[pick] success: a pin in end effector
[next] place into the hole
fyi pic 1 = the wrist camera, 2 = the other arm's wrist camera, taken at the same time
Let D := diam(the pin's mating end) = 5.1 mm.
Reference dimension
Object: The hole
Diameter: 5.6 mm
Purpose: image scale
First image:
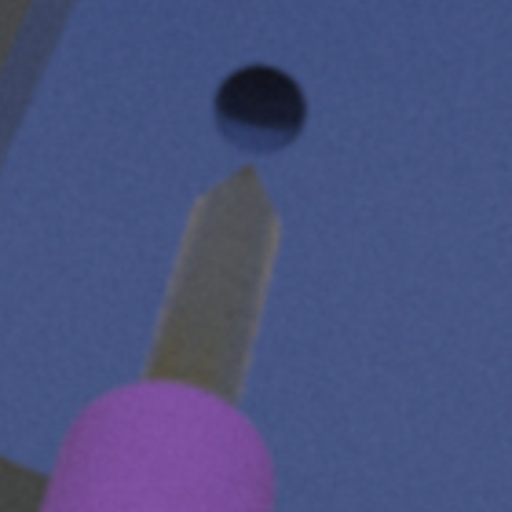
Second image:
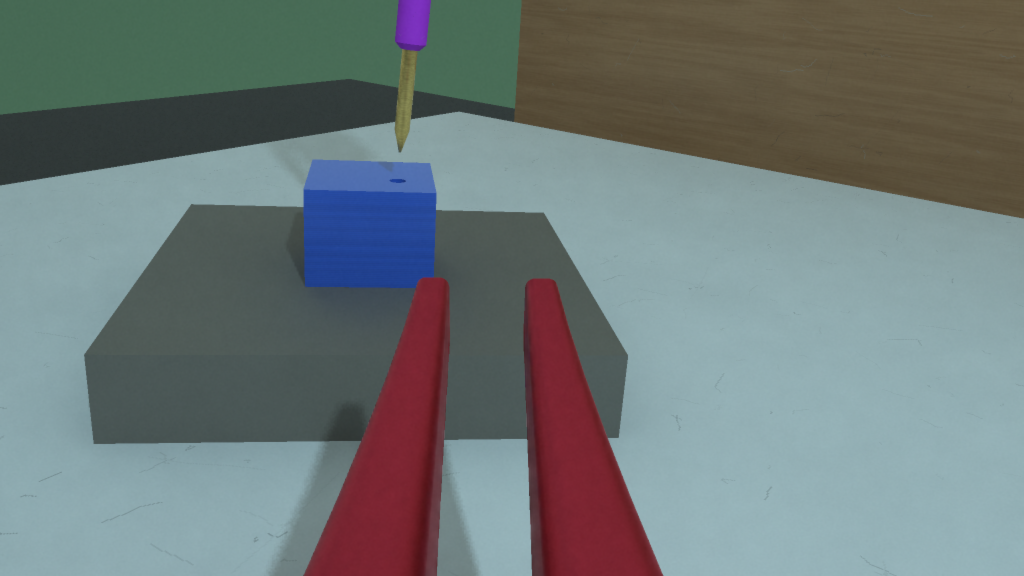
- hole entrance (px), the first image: (259, 110)
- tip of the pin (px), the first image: (249, 171)
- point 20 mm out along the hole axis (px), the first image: (253, 252)
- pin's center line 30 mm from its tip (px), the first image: (182, 420)
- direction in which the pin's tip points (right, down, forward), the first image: [0.08, -0.61, 0.79]
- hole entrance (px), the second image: (397, 180)
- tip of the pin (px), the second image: (399, 152)
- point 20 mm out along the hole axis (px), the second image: (398, 122)
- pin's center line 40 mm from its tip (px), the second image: (411, 30)
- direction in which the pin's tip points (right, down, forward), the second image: [-0.13, 0.95, 0.29]
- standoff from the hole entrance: 9.8 mm
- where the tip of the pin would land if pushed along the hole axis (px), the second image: (399, 180)
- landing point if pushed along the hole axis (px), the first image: (252, 104)
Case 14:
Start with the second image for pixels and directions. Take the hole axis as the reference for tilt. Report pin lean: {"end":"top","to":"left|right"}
{"end":"top","to":"right"}
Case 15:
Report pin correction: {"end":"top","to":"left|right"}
{"end":"top","to":"left"}
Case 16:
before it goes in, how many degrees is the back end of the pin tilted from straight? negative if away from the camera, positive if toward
-3°
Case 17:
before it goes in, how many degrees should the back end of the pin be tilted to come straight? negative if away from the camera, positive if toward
+3°
